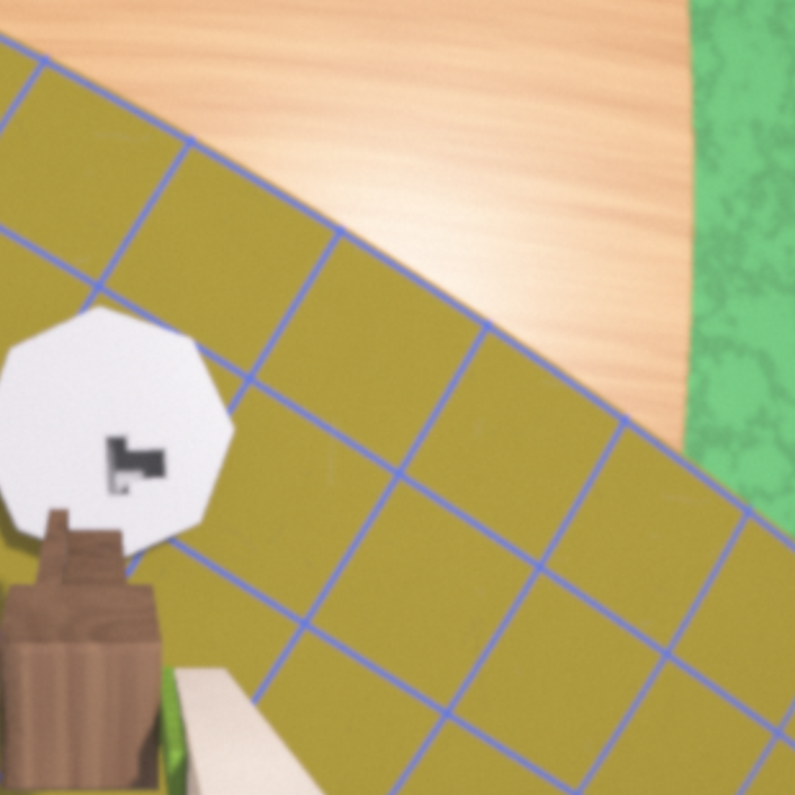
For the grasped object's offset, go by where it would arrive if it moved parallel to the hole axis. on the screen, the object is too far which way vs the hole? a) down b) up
a

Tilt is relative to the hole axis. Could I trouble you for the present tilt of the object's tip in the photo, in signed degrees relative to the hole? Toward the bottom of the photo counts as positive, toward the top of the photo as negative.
-11°

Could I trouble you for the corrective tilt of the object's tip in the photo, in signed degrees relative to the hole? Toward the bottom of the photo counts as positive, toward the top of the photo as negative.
+11°

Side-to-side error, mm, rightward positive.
-4.8 mm

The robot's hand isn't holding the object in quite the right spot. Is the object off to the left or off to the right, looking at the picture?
It's off to the left.

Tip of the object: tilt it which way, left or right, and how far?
5° to the right

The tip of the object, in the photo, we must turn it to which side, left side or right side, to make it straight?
right
